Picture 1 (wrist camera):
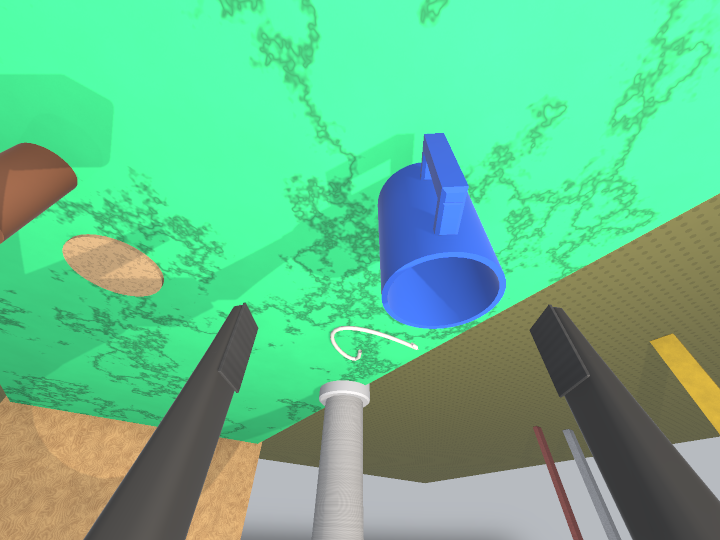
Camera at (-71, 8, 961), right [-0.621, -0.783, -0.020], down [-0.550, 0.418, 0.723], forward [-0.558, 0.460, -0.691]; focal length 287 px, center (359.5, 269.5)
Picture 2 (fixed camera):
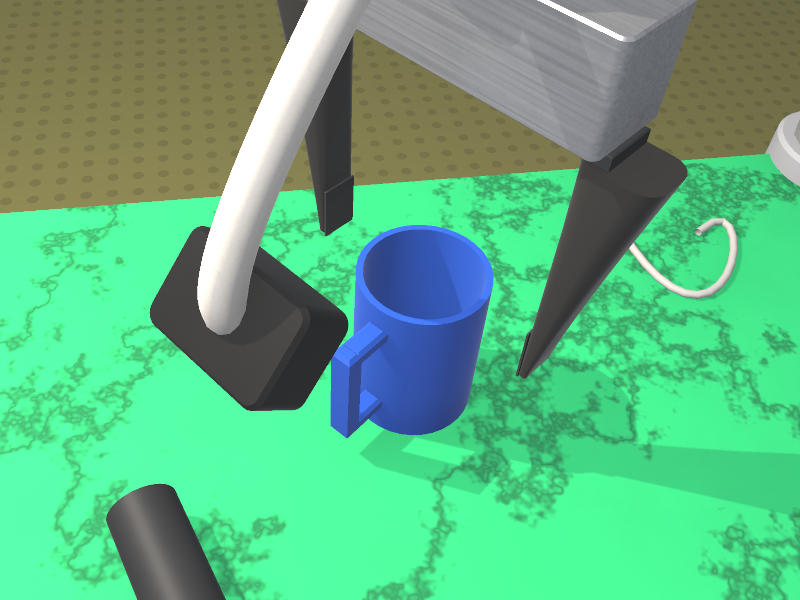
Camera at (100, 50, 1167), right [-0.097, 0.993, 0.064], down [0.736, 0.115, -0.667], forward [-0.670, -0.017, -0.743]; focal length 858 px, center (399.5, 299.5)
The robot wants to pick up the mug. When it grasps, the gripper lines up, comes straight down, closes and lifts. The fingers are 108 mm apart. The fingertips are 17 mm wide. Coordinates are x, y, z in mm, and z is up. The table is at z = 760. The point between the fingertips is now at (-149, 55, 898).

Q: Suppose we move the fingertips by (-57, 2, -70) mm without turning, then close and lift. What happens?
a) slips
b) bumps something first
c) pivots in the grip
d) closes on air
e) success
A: e

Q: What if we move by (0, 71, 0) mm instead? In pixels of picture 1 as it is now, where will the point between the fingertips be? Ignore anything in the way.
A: (272, 366)

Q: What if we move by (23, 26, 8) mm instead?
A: (299, 331)
